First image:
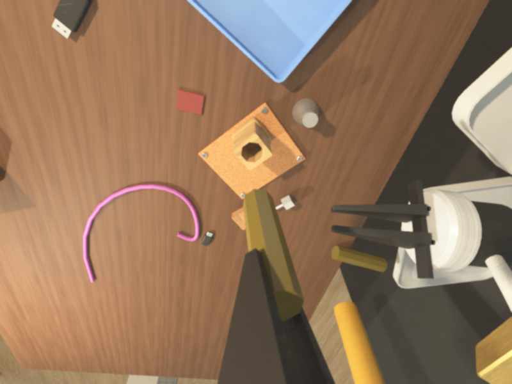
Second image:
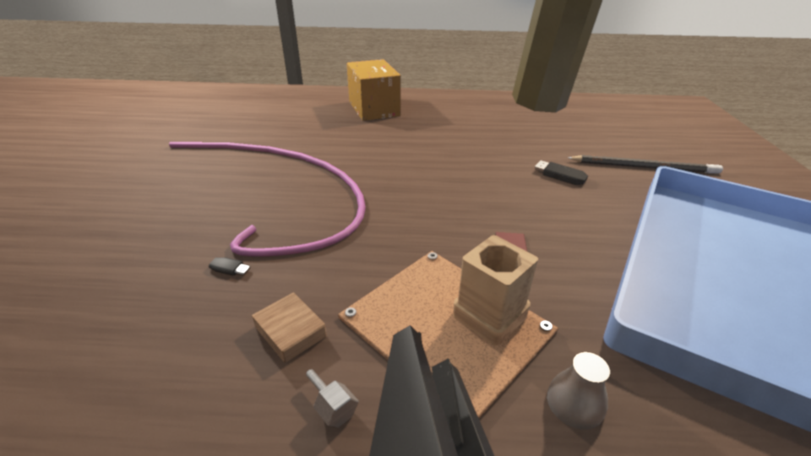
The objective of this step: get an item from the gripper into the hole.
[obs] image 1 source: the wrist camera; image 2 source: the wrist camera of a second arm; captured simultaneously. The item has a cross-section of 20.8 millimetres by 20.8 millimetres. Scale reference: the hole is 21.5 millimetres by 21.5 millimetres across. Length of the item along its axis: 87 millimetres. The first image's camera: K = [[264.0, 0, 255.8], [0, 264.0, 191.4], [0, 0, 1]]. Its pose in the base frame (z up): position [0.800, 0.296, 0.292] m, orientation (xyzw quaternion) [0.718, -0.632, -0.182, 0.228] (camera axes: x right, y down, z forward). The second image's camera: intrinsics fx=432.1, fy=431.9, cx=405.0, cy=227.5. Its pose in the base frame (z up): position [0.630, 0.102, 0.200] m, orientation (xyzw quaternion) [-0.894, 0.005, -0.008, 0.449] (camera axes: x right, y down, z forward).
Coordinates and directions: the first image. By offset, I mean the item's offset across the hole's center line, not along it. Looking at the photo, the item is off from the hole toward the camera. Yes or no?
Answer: Yes
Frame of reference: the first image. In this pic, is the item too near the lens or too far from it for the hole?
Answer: Too near
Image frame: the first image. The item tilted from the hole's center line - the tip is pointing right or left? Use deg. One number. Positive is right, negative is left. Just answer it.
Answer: -5
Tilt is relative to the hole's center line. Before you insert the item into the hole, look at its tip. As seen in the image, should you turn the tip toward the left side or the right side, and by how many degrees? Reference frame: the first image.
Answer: The right side, 5 degrees
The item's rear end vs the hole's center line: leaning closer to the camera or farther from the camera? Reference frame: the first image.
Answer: Closer
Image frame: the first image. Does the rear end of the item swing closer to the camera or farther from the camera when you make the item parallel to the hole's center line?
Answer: Farther
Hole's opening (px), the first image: [252, 152]
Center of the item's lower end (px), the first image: [257, 201]
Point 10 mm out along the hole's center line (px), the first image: [252, 157]
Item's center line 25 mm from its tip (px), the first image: [262, 222]
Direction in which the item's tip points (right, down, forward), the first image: [-0.11, -0.51, 0.86]
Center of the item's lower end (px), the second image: [538, 100]
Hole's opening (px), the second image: [500, 258]
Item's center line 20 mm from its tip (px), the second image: [553, 51]
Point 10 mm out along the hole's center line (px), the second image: [503, 243]
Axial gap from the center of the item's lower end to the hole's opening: 87.7 mm
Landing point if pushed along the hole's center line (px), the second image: [506, 261]
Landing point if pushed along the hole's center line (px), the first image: [255, 150]
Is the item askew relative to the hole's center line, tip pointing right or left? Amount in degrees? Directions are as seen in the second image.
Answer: 5 degrees left
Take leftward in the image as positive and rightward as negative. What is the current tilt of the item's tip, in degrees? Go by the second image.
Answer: 5°
